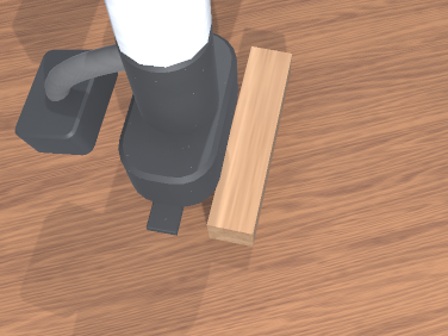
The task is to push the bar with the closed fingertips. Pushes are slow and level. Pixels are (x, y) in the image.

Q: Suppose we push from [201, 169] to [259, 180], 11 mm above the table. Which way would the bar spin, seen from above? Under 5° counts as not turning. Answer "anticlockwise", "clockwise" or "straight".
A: anticlockwise
